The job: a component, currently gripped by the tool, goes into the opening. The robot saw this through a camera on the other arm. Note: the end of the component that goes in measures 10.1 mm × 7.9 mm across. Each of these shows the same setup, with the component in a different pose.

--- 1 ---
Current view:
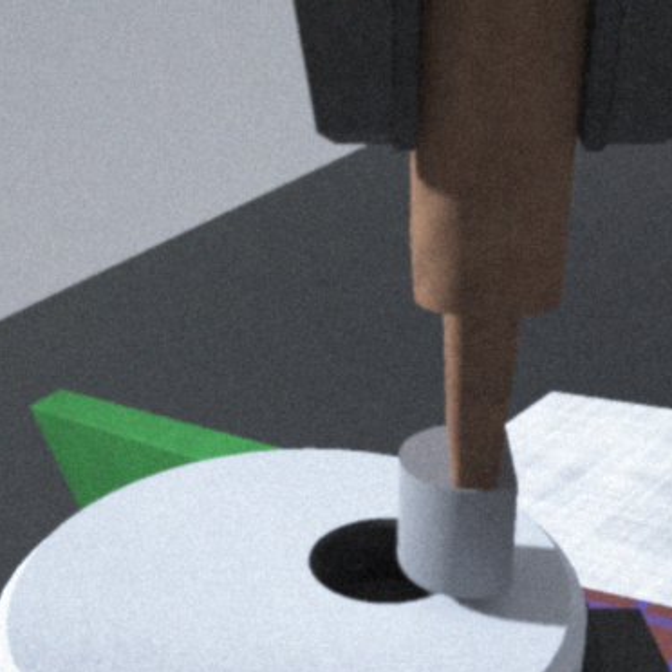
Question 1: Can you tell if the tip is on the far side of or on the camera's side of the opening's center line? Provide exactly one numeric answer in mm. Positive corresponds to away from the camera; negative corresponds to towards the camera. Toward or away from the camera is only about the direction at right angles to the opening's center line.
-2

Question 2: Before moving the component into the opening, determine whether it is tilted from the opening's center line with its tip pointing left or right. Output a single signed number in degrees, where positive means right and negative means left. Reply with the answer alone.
0.0

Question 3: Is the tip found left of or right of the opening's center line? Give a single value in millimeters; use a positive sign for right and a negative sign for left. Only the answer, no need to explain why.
6
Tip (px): (466, 560)
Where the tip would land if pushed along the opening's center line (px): (465, 575)

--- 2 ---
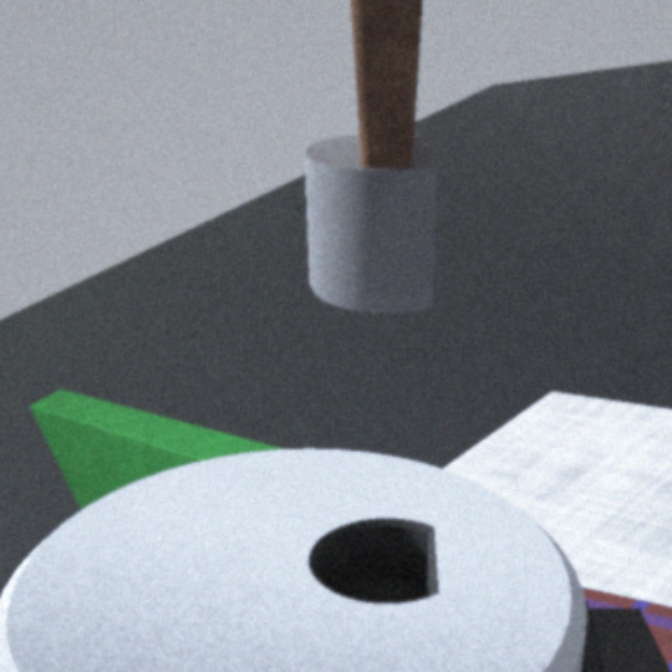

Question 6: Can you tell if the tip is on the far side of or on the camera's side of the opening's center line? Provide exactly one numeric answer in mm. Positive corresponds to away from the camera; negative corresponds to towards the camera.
0

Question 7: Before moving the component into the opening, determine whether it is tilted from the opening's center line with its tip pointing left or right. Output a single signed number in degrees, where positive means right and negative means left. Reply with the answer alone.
0.0

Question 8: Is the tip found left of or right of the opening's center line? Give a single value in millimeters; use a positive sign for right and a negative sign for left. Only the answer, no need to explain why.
0
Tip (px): (386, 286)
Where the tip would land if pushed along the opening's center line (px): (386, 558)

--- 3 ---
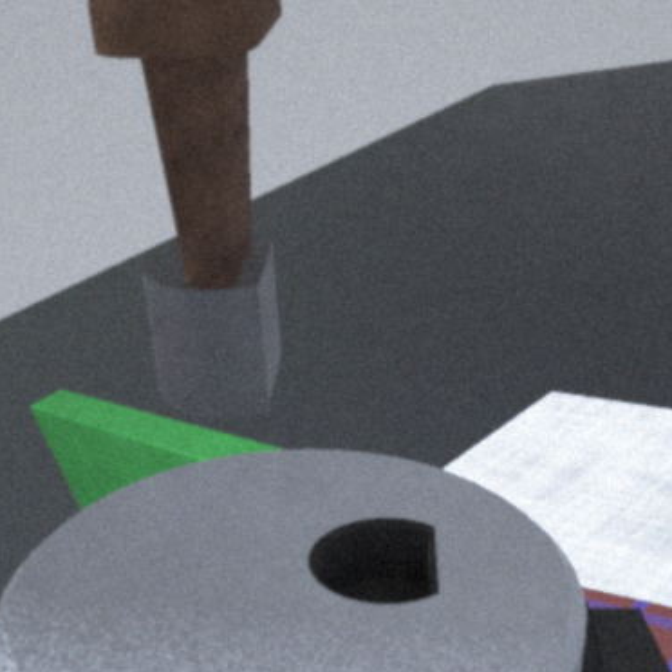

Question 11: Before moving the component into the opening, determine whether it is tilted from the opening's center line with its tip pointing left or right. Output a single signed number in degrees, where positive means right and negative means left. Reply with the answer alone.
1.2

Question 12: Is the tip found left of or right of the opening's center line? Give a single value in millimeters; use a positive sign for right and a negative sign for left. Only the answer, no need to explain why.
-10
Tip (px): (233, 386)
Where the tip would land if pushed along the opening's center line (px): (248, 562)

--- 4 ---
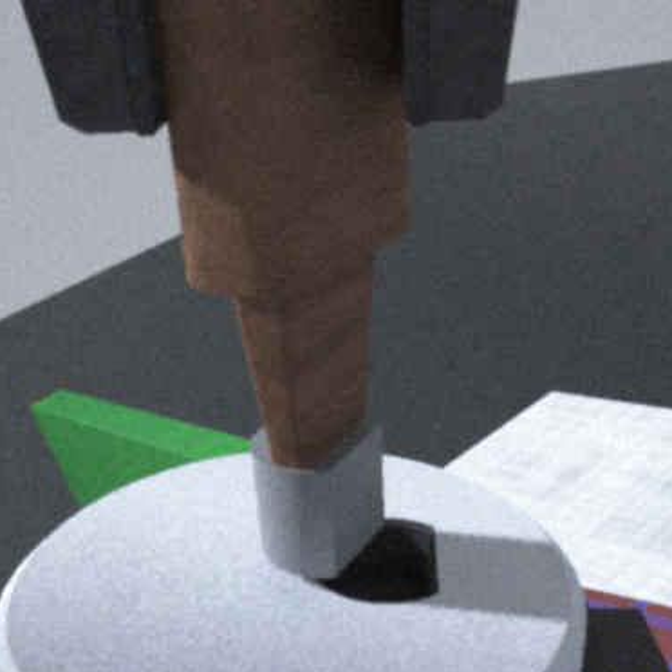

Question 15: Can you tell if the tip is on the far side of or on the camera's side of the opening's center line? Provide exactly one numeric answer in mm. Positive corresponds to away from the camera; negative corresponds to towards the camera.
1

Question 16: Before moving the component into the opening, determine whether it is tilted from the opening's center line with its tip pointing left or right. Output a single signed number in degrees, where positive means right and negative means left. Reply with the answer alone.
2.0

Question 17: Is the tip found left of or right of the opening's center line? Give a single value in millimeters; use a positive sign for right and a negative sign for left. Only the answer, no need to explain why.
-4
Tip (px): (327, 543)
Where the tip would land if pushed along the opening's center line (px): (328, 555)

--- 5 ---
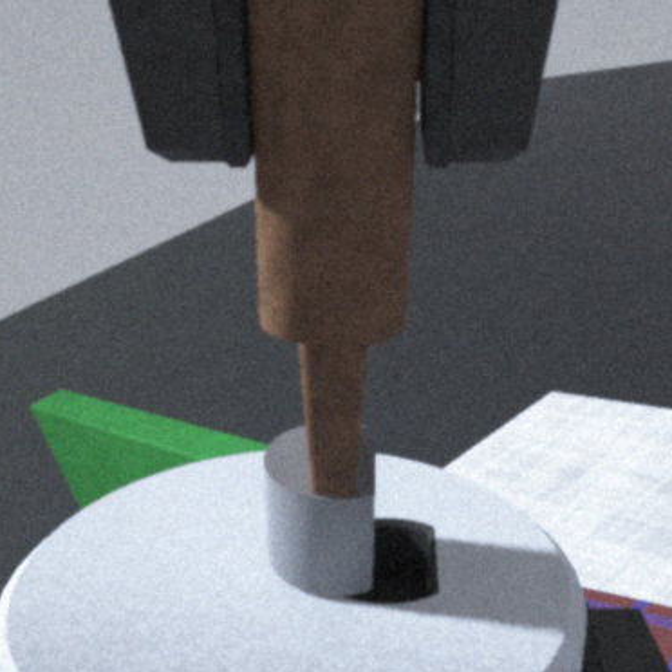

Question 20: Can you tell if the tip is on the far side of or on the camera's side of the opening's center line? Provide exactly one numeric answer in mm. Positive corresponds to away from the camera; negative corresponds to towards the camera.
0

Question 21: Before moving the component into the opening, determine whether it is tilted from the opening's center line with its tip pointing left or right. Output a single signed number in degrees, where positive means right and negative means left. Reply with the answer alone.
-2.0

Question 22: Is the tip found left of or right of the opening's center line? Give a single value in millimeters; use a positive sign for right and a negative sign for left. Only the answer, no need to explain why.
-4
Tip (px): (334, 555)
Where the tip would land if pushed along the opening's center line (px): (334, 561)

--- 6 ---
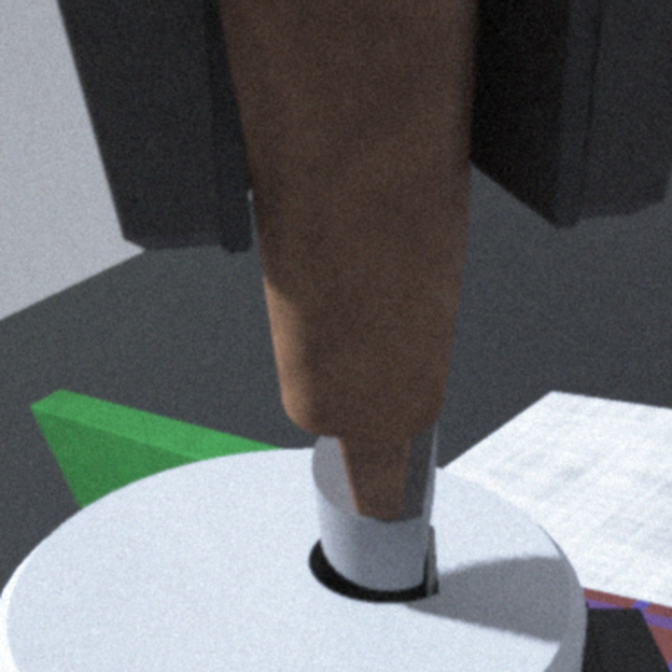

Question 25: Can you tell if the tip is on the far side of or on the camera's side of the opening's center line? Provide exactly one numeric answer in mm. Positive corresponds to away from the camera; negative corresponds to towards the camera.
-2

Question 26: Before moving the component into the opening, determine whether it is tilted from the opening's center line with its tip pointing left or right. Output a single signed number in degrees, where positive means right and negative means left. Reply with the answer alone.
1.4

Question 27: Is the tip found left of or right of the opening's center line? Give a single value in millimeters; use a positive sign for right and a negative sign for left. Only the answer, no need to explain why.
0
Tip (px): (389, 534)
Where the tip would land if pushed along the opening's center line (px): (389, 571)

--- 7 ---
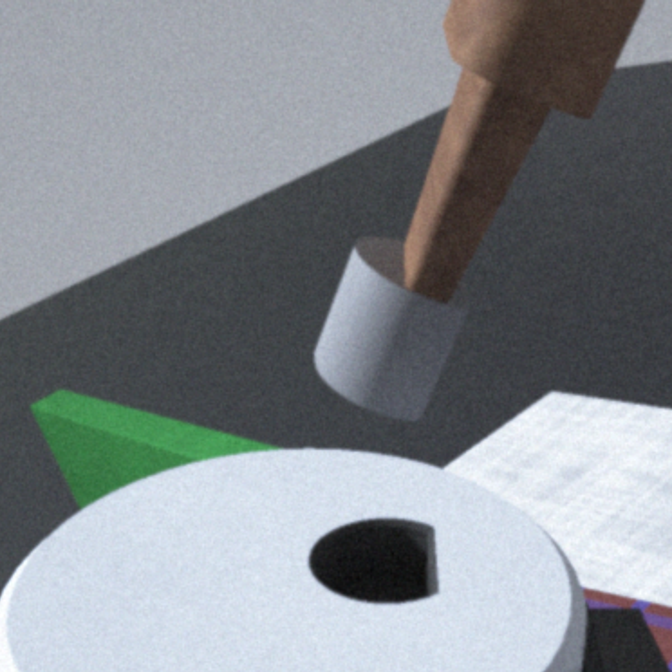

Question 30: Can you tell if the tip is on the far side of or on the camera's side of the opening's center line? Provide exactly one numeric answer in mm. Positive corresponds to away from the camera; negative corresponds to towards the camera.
2

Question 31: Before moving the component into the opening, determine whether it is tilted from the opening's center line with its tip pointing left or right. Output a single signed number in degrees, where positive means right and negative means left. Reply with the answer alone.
-21.0

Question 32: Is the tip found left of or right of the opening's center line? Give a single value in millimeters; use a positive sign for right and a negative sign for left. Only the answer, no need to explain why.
0
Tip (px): (379, 383)
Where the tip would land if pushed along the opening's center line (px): (380, 546)

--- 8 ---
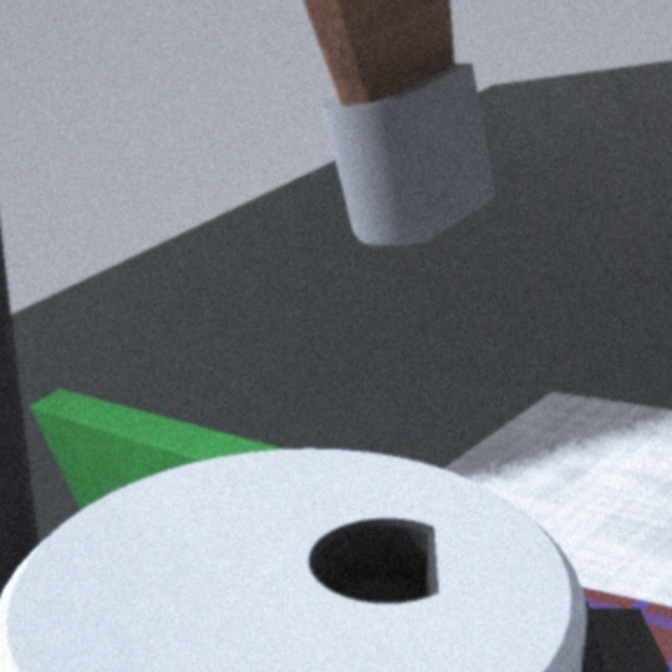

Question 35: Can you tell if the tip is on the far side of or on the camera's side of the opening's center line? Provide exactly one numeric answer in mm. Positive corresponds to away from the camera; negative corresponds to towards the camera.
3

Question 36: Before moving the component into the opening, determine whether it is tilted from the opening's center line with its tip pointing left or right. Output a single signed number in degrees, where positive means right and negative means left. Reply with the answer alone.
13.0

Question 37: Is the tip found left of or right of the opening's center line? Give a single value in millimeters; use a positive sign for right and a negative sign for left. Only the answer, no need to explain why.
3
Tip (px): (428, 220)
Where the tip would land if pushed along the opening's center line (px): (422, 534)
